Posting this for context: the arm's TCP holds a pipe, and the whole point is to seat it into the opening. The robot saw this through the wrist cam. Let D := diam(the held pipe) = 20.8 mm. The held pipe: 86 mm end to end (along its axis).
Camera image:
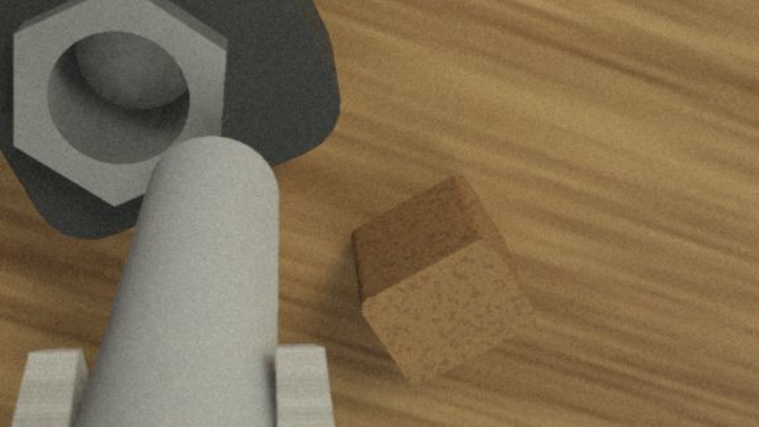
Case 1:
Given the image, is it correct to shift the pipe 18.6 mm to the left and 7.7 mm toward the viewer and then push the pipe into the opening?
Yes. It's already straight, so go ahead.
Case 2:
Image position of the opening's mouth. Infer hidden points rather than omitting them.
[118, 99]
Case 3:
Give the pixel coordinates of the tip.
[213, 197]
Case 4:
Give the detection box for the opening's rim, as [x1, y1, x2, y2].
[47, 31, 189, 164]
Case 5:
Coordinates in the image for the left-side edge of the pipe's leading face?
[148, 181]
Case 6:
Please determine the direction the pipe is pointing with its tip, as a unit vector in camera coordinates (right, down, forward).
[-0.01, -0.33, 0.95]
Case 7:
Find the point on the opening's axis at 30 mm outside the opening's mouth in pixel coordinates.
[85, 178]
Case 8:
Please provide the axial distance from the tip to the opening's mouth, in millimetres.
10.9
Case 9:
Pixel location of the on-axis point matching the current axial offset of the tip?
[107, 124]
